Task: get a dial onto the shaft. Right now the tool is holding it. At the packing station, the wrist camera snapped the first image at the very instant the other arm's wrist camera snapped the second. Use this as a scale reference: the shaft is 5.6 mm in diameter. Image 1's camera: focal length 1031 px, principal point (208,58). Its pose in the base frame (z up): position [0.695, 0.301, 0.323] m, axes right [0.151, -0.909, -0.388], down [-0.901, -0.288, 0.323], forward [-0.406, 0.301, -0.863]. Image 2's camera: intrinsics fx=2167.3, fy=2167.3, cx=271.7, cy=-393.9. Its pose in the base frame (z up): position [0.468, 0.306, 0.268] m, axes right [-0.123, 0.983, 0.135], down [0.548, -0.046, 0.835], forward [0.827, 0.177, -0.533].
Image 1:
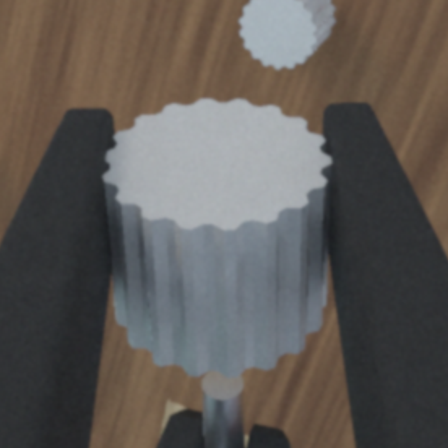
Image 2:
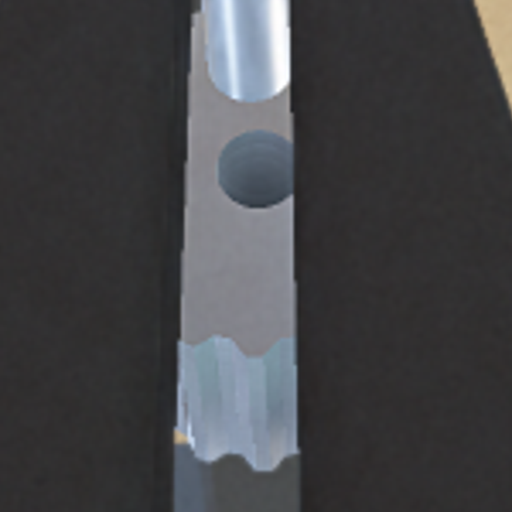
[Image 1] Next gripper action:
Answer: It's lined up and straight, so push it straight on.

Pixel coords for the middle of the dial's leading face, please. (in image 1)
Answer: (220,298)

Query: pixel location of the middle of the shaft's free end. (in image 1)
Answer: (222,383)

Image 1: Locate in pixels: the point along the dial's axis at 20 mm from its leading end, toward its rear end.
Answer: (216,168)

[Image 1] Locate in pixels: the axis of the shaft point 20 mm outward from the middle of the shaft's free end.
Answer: (219,267)

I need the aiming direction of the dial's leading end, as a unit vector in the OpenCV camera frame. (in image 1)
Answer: [0.03, 0.87, 0.49]

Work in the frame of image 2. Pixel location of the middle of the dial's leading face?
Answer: (258,168)

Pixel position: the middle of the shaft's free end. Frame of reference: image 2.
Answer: (251,62)

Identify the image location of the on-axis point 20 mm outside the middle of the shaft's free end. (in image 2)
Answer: (260,200)

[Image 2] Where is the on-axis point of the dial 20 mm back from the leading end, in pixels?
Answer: (266,288)

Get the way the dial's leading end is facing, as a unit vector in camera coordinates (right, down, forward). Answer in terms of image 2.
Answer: [-0.03, -0.66, -0.76]

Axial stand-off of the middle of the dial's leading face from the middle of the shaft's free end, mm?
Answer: 15 mm

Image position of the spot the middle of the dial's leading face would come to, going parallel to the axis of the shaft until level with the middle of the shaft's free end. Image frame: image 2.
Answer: (251,62)

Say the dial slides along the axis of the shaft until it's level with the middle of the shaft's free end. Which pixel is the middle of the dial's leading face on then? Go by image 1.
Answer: (222,383)
